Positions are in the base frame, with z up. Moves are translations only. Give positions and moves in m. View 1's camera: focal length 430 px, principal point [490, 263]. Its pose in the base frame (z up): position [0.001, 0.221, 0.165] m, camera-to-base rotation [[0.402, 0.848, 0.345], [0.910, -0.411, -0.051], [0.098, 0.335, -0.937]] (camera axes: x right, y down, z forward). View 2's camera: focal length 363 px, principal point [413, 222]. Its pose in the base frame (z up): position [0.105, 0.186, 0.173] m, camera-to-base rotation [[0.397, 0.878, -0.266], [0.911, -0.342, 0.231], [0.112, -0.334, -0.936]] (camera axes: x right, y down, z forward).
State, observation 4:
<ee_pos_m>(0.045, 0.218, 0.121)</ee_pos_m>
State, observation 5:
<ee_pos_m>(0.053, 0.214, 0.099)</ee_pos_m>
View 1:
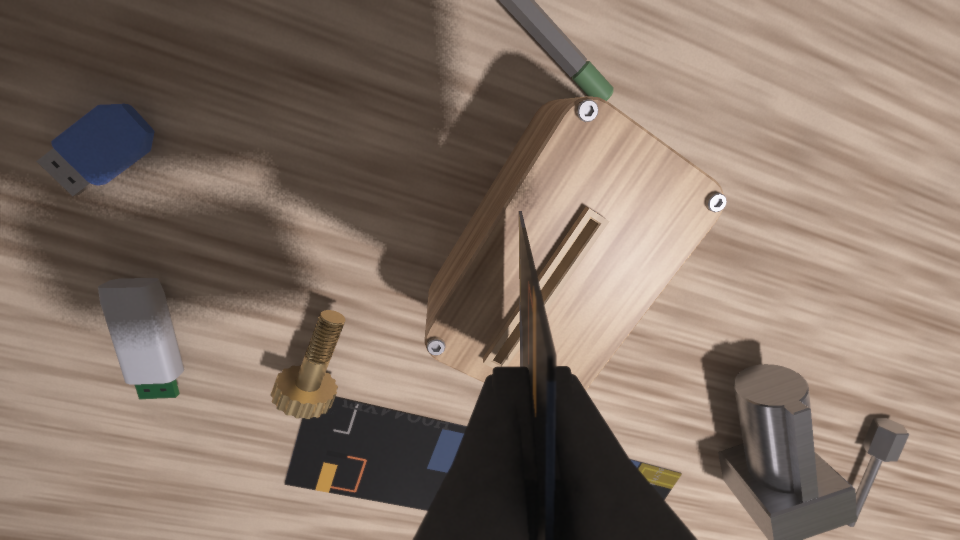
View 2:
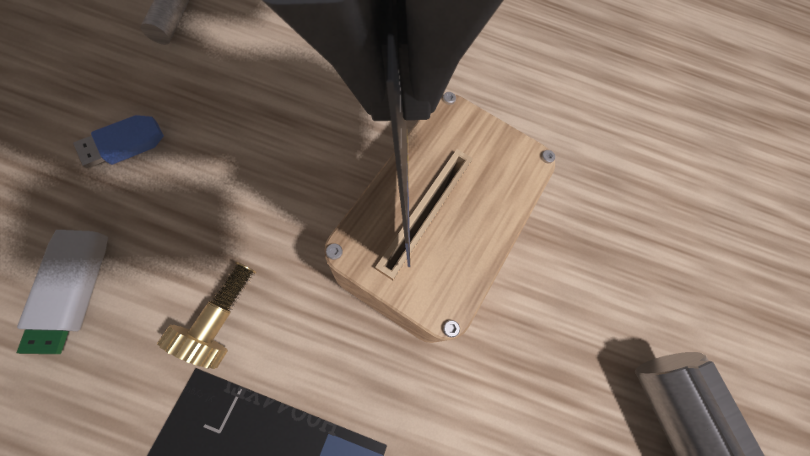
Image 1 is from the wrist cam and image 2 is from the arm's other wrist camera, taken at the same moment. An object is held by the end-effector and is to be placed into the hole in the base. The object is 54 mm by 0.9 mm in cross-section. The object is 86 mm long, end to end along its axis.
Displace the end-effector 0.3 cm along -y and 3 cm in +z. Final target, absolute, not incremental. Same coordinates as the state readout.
(0.053, 0.211, 0.129)
